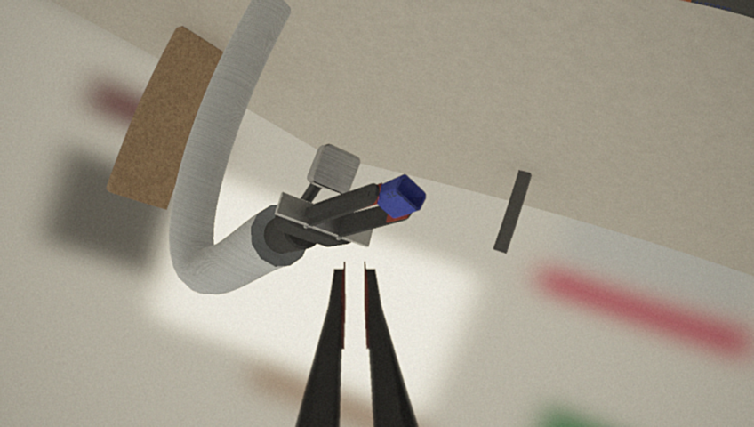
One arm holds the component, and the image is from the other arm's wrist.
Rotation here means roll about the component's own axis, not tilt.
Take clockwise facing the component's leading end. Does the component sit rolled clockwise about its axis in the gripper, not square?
yes

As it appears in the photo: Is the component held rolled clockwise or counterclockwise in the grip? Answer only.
clockwise
